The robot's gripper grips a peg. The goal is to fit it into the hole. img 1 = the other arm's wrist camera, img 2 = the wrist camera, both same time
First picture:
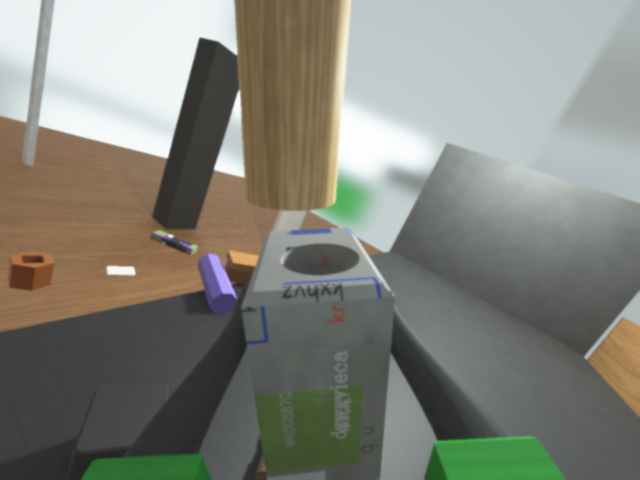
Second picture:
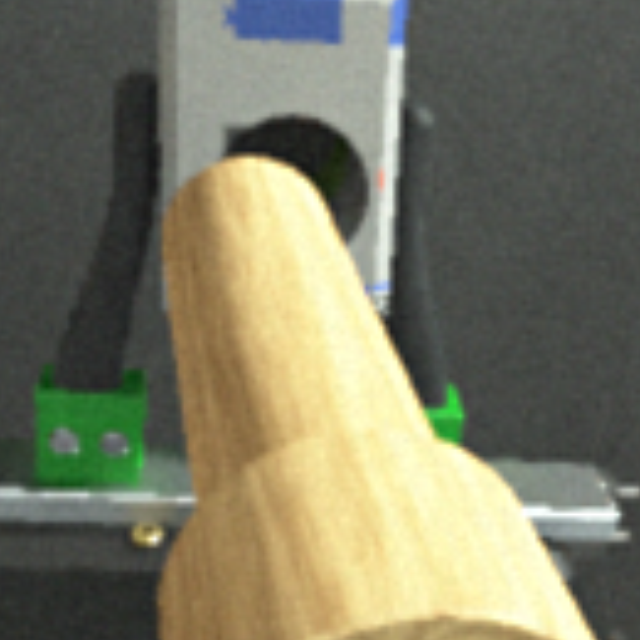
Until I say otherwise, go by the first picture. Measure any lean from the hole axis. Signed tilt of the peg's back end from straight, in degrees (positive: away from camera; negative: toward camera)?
-4°

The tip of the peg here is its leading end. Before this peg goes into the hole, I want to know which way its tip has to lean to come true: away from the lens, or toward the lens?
Toward the lens

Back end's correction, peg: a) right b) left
b

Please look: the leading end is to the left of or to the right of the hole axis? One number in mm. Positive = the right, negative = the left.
-7

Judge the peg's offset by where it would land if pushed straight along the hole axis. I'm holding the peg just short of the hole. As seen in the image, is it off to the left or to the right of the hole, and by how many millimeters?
To the left, 7 mm

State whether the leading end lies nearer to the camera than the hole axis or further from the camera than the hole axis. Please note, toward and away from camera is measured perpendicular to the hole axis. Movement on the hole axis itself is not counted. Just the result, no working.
Nearer

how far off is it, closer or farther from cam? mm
closer, 3 mm
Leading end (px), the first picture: [291, 197]
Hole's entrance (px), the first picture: [320, 257]
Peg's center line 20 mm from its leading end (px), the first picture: [292, 109]
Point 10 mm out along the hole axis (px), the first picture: [319, 223]
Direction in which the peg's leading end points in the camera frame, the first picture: [-0.05, 0.92, 0.40]
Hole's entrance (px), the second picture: [292, 192]
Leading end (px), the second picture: [246, 240]
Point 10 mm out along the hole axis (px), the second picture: [297, 209]
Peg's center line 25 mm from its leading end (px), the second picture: [268, 313]
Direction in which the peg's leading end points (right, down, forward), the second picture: [-0.23, -0.47, 0.85]
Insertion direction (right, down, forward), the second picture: [-0.16, -0.41, 0.90]
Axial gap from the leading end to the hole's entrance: 18 mm
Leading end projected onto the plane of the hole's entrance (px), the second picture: [243, 207]
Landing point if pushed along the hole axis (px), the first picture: [295, 262]
